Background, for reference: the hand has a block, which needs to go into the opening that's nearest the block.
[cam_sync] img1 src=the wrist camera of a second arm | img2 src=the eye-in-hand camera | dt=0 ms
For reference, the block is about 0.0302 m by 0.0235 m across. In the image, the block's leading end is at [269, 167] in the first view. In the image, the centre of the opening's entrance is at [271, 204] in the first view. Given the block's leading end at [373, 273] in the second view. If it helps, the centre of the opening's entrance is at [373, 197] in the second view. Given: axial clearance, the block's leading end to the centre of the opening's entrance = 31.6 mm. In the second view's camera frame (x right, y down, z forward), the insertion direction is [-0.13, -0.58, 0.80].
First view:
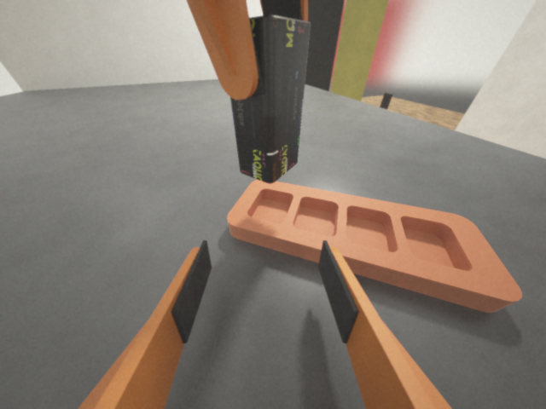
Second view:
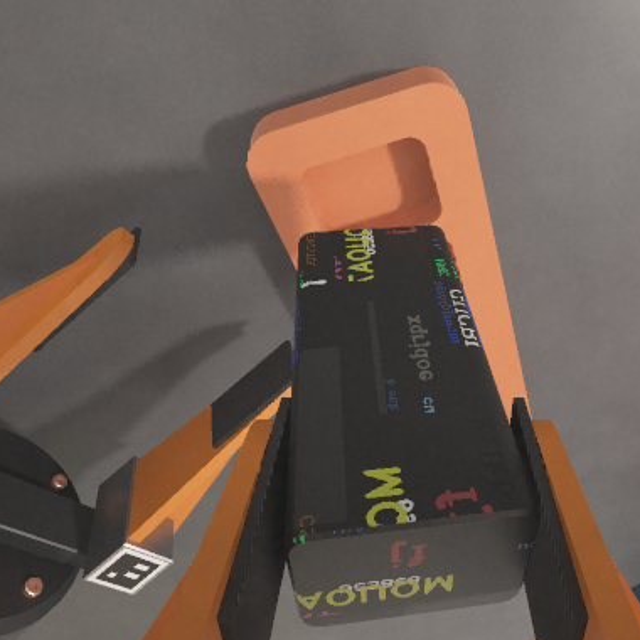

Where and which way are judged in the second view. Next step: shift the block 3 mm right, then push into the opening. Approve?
No. Roll the block 15.8 deg counterclockwise, as seen from its back end. Then make that move, and push it straight in.
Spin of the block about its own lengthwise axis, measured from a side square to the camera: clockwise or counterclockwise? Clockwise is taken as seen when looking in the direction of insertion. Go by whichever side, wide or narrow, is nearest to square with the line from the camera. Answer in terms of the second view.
clockwise
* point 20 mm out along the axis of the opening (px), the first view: [271, 180]
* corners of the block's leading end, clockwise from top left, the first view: [239, 172], [268, 153], [298, 162], [271, 185]
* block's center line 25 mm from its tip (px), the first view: [269, 124]
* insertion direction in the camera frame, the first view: [0.03, 0.78, 0.63]
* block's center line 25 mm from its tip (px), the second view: [384, 357]
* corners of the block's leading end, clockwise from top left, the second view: [299, 233], [442, 225], [437, 307], [309, 317]
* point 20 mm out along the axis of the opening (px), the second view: [380, 239]
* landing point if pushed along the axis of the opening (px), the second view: [363, 200]
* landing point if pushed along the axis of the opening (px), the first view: [270, 206]
